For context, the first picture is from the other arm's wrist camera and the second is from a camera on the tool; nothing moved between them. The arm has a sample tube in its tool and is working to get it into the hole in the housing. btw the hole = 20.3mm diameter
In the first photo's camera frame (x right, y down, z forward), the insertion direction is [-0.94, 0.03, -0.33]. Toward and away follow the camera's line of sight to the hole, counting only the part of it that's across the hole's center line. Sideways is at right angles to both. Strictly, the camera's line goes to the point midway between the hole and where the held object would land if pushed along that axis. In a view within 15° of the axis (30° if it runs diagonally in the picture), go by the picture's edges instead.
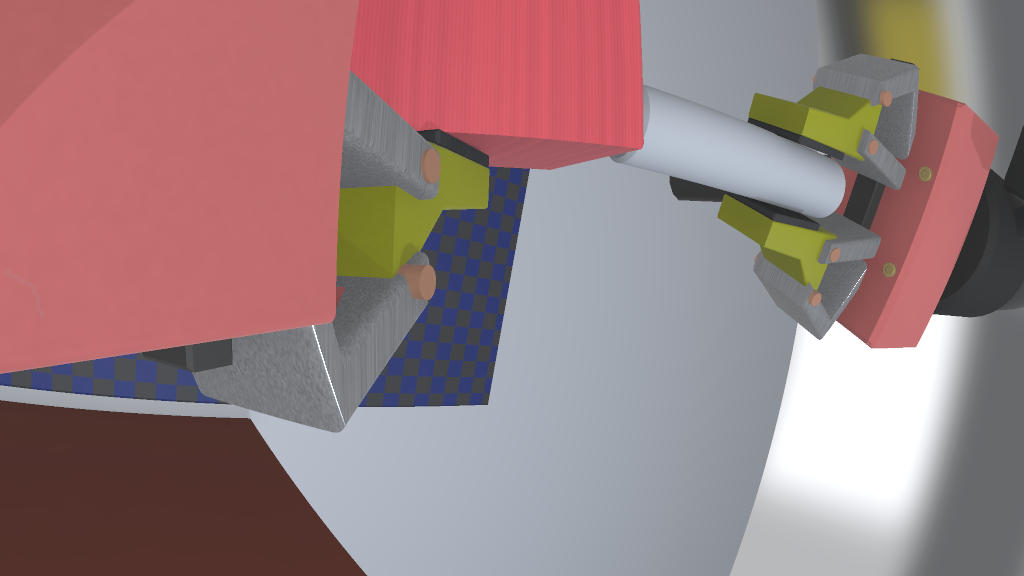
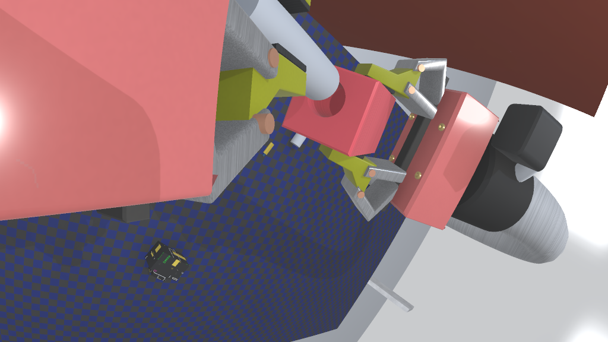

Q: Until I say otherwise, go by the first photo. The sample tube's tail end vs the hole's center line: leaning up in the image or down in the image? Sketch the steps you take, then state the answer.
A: Tip at (622, 121)
50 mm back along its center line: (770, 168)
If it were straight, that would be at (769, 147)
The difference has a component of 19.9 px down in the image
At about 3.49 px/mm, that's 19.9 / 3.49 = 5.7 mm
Its tail end leans asin(5.7 / 50) = 7° that way, so its tip points up in the image
Answer: Down

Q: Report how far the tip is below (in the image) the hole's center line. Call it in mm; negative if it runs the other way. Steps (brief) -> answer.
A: Tip at (622, 121), hole at (589, 87)
Gap along the axis ≈ 9.5 mm
Pushed straight in, it lands at (585, 116)
Its miss has a component of 28.7 px down in the image
Scale that way ≈ 4.43 px/mm
Offset = 28.7 / 4.43 = 6.5 mm
Answer: 6.5
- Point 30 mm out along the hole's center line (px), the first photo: (695, 107)
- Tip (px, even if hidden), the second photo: (320, 81)
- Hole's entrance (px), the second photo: (326, 97)
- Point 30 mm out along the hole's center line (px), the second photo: (300, 87)
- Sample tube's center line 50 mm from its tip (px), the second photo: (271, 37)
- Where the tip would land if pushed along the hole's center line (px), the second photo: (326, 84)
